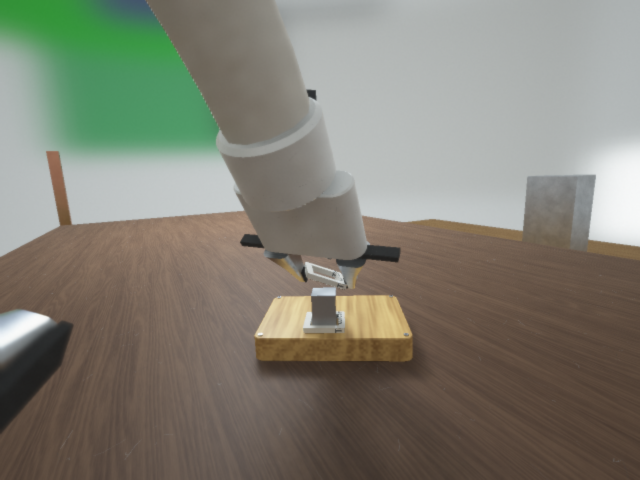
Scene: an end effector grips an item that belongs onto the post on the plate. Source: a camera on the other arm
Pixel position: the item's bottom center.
(323, 277)
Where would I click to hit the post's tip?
(323, 291)
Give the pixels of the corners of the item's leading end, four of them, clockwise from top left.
(303, 266), (338, 277), (345, 290), (306, 278)
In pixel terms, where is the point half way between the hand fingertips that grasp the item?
(327, 282)
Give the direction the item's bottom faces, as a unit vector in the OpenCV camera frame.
[-0.34, 0.93, 0.18]
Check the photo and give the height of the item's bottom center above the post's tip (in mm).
10.2 mm
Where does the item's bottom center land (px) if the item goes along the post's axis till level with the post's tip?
(324, 288)
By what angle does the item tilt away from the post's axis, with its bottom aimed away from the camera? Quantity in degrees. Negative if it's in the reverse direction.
-1
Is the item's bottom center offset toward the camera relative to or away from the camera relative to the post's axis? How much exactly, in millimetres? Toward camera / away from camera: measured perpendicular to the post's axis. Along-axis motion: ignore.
Can't tell exactly from this view: somewhere between 2.0 mm away and 13.0 mm away. A closer look or another angle would help.
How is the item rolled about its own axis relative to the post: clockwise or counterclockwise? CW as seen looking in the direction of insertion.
Counterclockwise
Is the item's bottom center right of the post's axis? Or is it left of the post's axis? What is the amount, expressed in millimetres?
Right, 0.3 mm
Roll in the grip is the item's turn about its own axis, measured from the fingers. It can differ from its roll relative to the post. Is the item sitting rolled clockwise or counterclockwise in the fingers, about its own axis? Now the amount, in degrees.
Counterclockwise, 30 degrees
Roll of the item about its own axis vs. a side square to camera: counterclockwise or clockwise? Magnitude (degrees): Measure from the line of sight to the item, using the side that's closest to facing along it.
Counterclockwise, 13 degrees
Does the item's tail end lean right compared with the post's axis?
Yes
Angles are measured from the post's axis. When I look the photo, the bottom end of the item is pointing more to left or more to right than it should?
left
